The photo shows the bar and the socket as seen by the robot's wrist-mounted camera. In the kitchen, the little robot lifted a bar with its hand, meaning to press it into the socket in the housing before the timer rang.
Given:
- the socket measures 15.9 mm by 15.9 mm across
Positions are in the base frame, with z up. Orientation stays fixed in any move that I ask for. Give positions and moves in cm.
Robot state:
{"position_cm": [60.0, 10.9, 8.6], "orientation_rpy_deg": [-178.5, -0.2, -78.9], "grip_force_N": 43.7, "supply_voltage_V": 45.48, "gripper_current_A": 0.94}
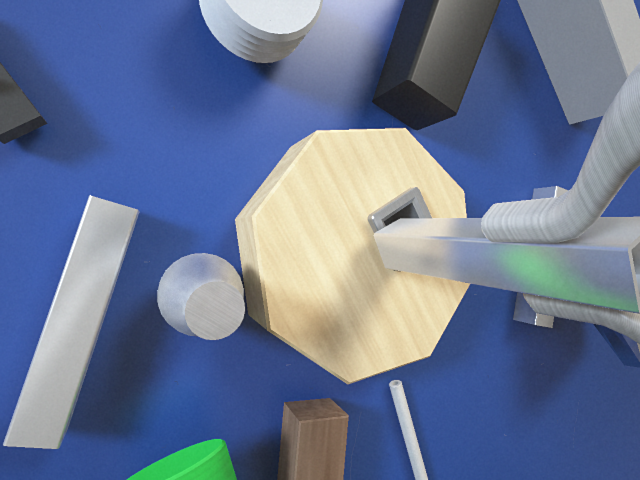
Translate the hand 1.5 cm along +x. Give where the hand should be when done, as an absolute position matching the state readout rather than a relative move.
[61.5, 10.9, 8.6]
